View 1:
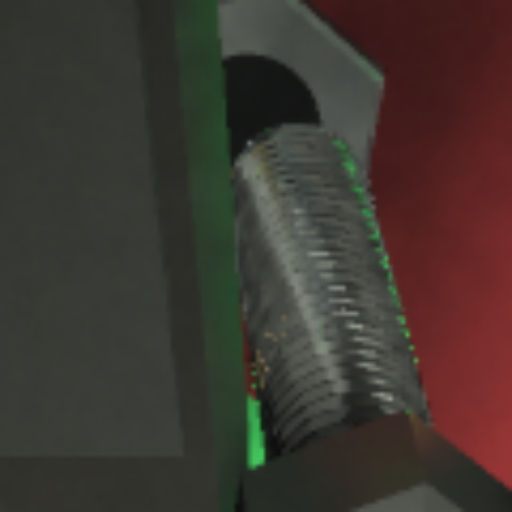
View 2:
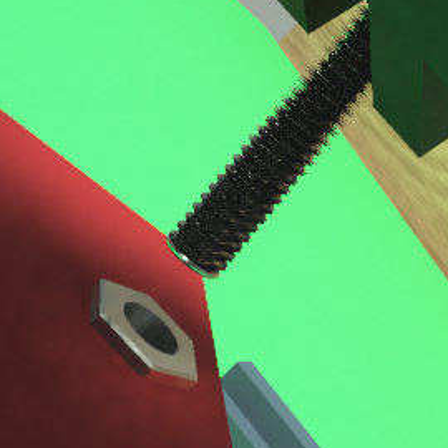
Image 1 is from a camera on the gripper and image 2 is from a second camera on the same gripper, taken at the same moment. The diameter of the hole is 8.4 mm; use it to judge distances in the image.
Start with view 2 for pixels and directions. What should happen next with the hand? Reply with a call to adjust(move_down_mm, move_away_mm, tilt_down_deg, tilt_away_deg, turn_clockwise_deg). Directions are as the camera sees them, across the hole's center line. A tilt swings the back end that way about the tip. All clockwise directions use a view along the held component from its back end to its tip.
adjust(2.5, -1.7, 5, -2, 0)
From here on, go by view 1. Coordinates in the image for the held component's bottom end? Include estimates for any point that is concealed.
(297, 193)
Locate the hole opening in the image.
(249, 129)
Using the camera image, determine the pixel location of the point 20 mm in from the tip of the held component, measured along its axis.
(327, 340)
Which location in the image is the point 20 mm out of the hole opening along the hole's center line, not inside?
(233, 266)
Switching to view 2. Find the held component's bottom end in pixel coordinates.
(191, 258)
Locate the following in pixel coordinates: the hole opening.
(151, 328)
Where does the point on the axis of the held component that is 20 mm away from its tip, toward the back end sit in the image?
(300, 128)
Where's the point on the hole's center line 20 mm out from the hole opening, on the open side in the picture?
(270, 211)
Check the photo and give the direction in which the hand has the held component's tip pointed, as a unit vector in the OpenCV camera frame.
[-0.65, 0.75, 0.13]
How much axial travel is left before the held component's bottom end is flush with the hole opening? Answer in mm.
8.9 mm
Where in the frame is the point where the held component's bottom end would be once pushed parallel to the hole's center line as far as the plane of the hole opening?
(139, 309)
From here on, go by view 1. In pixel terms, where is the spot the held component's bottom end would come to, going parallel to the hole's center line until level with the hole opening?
(301, 136)
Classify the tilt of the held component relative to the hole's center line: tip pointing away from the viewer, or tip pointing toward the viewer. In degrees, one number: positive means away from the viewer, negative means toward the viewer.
1
